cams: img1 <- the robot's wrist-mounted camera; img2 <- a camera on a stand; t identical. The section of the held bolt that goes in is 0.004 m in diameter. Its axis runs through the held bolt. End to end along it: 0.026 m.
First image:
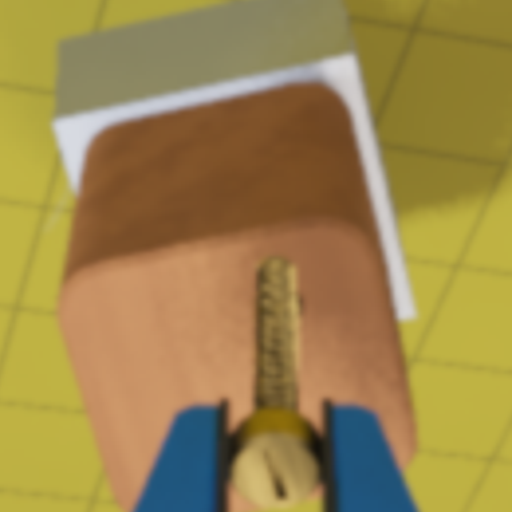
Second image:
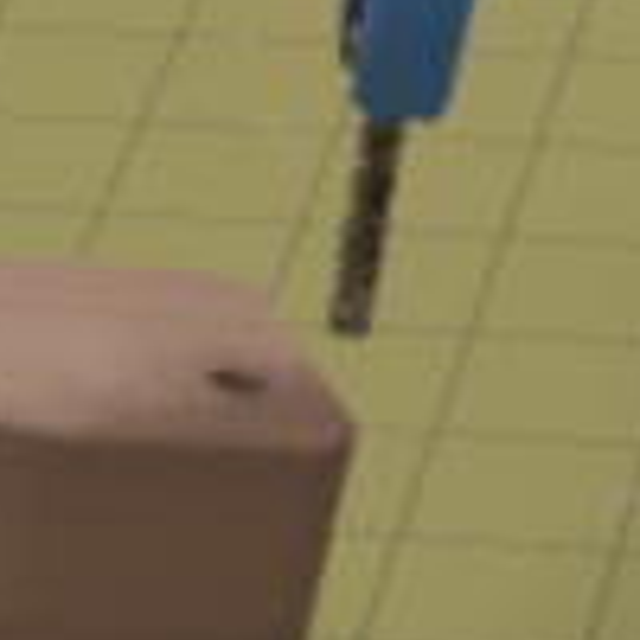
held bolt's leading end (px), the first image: [275, 271]
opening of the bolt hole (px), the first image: [280, 306]
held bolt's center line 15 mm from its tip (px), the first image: [275, 378]
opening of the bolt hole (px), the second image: [237, 382]
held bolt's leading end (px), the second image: [346, 331]
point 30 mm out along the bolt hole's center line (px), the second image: [314, 51]
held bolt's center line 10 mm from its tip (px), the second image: [366, 219]
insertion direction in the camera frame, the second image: [-0.15, 0.88, 0.45]
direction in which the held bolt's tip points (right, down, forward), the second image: [-0.10, 0.90, 0.42]
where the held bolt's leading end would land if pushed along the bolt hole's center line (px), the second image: [331, 393]
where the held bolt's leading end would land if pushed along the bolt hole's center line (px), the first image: [273, 238]

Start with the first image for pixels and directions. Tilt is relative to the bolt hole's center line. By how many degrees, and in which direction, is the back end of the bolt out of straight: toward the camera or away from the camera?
3°, away from the camera

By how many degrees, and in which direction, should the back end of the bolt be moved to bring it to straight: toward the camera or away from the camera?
3°, toward the camera

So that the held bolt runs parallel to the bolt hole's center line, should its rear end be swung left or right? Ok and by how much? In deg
2° right

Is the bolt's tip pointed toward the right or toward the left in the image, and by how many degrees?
Toward the right, 2°

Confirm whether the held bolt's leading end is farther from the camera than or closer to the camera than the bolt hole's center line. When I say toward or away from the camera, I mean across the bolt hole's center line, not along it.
closer

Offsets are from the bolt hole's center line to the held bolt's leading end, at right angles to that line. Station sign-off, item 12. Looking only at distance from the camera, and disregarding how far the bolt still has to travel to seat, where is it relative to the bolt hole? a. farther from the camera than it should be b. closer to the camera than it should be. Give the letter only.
b

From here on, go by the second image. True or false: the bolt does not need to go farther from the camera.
True

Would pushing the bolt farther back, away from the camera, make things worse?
Yes
